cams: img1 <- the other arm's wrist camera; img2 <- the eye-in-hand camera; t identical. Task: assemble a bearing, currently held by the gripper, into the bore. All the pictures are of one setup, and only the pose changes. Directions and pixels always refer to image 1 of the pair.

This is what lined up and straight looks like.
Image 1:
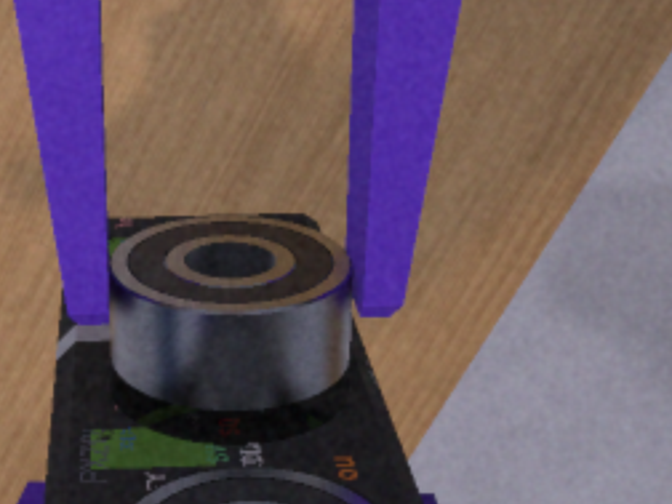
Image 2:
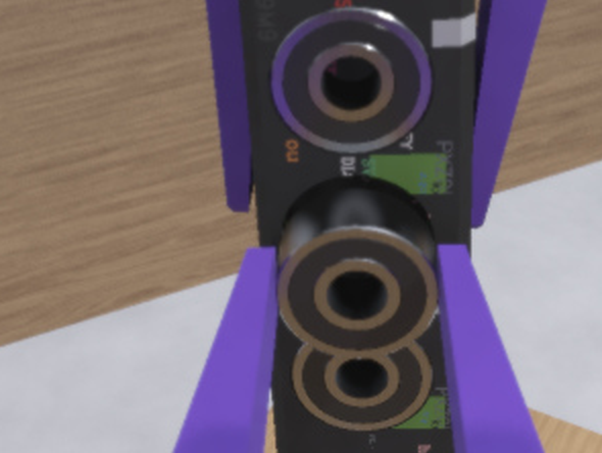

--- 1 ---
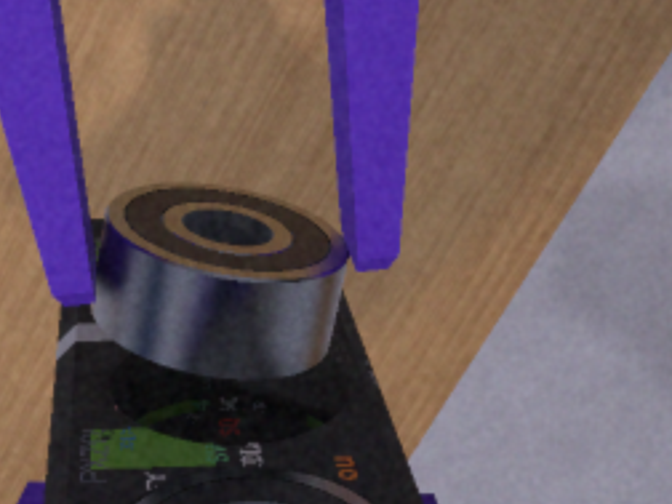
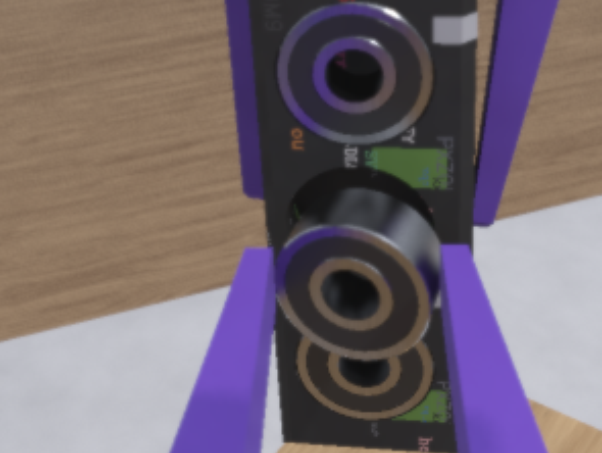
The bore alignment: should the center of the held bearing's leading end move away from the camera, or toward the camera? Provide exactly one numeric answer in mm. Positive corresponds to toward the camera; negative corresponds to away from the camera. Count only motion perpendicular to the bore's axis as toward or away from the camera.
-0.8
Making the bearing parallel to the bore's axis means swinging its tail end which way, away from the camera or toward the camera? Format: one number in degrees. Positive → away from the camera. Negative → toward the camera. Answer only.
-1
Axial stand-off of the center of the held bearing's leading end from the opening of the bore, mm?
7.9 mm
